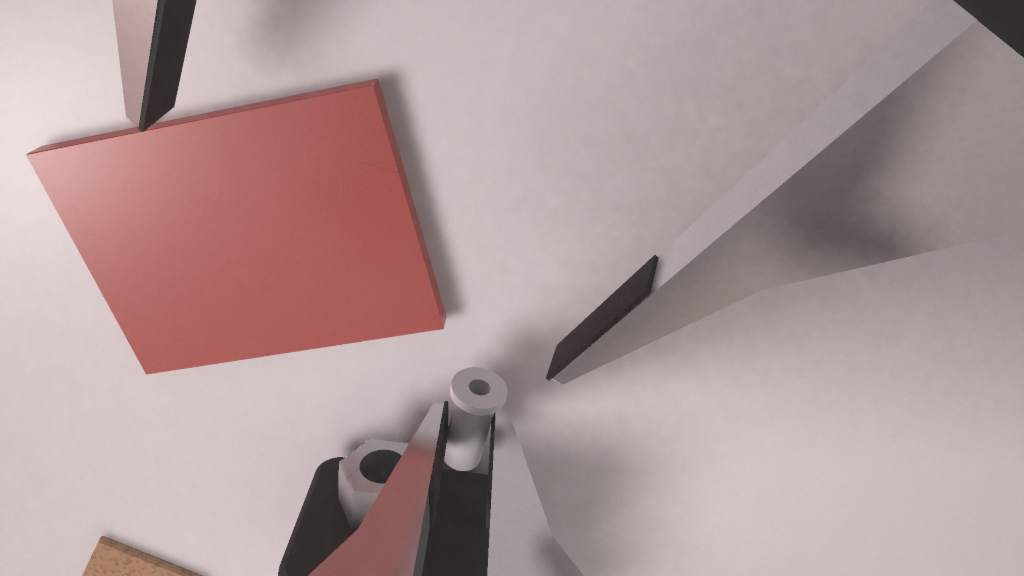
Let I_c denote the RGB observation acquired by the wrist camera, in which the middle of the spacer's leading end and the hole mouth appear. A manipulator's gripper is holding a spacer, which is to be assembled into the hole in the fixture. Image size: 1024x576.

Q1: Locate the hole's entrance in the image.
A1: (383, 466)
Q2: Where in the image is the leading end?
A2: (461, 455)
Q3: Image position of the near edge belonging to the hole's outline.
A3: (380, 483)
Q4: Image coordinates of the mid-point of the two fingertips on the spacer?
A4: (470, 418)
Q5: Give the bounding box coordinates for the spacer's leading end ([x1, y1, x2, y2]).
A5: [442, 439, 480, 470]
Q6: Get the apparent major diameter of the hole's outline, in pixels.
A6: 48 px
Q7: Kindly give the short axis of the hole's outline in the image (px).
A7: 34 px
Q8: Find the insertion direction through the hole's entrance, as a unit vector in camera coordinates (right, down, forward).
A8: [-0.12, 0.86, 0.49]
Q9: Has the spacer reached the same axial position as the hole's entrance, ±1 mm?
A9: Yes
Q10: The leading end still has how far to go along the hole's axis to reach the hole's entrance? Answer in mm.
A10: 0.8 mm
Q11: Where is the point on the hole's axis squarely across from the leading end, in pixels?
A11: (383, 463)
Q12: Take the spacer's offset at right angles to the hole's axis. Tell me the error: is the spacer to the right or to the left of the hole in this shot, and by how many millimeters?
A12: To the right, 16.9 millimeters
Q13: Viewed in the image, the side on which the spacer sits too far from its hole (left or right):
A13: Right
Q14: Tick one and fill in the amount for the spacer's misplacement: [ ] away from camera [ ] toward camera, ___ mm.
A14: Away from camera, 4.1 mm
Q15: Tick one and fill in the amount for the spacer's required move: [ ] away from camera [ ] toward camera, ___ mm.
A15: Toward camera, 4.1 mm
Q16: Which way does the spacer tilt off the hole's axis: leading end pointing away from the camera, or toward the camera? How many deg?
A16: Away, 7°
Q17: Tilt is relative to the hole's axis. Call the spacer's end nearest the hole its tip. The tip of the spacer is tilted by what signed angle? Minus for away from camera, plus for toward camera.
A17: -7°
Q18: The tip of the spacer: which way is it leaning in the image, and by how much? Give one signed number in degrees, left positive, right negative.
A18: 5°
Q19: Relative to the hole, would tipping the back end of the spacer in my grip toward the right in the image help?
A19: No
